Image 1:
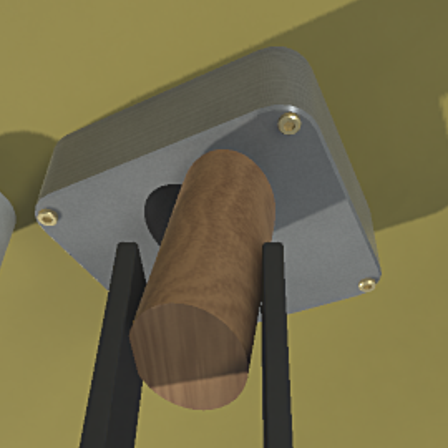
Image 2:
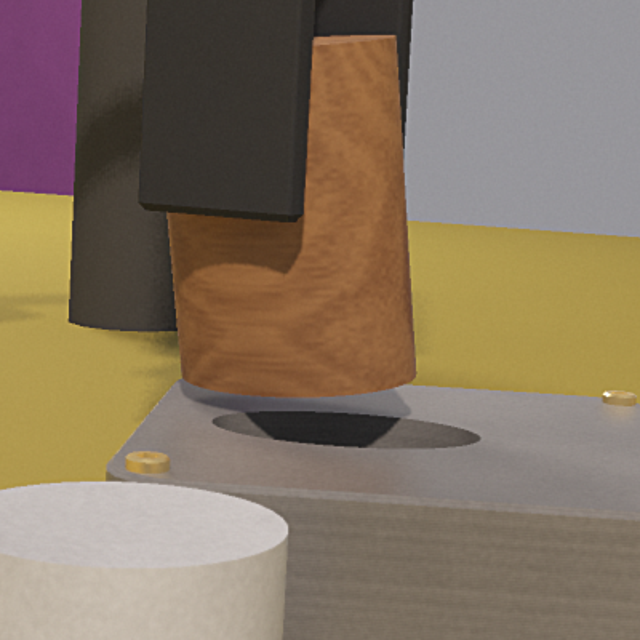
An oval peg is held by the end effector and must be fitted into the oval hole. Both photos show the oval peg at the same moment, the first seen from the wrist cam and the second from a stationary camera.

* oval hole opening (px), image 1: [196, 232]
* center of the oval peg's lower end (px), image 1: [228, 210]
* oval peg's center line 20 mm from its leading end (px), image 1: [213, 267]
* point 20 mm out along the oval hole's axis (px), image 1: [191, 289]
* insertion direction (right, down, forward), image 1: [0.00, -0.79, 0.61]
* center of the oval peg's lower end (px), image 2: [296, 373]
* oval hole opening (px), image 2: [345, 429]
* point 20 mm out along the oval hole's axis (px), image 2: [354, 280]
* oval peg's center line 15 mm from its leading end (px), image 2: [288, 270]
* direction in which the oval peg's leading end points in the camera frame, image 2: [0.08, 0.98, 0.19]
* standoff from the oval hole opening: 4.9 mm
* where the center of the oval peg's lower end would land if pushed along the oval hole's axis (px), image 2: [294, 407]
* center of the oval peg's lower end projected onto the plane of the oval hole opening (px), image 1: [228, 197]
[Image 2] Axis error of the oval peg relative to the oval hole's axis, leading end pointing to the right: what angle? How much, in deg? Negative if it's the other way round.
7
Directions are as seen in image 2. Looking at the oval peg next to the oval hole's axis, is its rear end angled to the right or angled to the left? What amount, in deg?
7° left
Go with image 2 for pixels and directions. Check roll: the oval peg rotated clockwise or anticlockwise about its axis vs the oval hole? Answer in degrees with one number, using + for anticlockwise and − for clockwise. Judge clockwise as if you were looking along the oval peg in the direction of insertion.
-25
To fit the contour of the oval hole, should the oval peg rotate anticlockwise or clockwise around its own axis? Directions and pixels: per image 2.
anticlockwise
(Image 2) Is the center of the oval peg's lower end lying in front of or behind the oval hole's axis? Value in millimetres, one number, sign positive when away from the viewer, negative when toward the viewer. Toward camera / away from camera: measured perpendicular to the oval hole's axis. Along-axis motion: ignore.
13.9
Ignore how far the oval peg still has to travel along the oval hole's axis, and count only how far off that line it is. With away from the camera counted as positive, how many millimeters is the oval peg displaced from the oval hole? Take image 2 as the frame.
13.9 mm
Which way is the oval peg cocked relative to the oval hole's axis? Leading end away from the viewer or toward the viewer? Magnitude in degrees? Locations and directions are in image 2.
6° away
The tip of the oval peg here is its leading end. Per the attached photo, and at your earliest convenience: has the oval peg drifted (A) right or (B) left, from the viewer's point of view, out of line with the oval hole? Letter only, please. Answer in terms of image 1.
A
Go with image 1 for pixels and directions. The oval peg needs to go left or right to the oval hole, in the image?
Left
